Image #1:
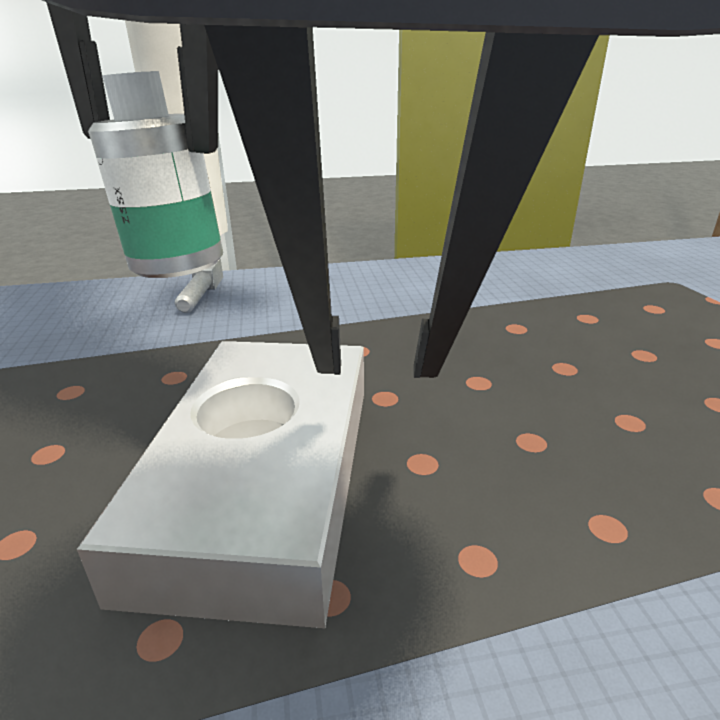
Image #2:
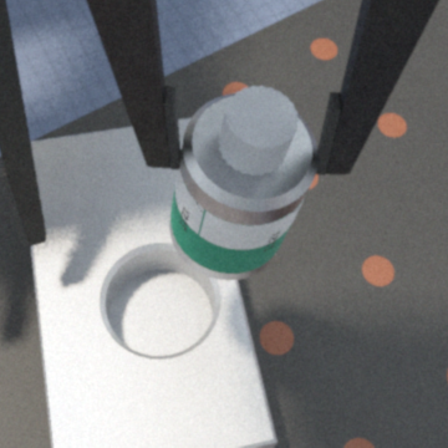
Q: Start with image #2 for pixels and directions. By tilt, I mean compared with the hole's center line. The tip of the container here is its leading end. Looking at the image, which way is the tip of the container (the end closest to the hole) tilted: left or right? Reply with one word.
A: left
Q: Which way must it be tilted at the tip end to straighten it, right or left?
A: right
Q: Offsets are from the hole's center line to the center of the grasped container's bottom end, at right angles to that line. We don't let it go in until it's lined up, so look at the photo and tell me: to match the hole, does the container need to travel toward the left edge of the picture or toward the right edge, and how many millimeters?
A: Toward the left edge, 18.3 mm
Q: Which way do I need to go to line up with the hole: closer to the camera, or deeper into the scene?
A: Closer to the camera.
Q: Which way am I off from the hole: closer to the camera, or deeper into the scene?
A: Deeper into the scene.
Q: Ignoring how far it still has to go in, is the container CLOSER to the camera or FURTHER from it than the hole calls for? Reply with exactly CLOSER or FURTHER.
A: FURTHER
